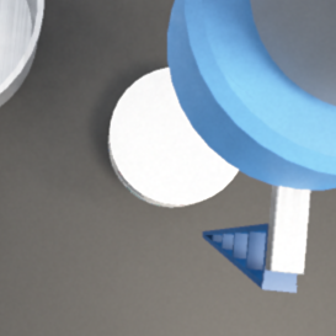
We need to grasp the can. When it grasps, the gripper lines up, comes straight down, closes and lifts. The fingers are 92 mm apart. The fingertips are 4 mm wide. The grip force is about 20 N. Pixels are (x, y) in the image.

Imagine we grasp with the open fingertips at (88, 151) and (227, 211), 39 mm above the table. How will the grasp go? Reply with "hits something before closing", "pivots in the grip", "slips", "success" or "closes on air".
closes on air
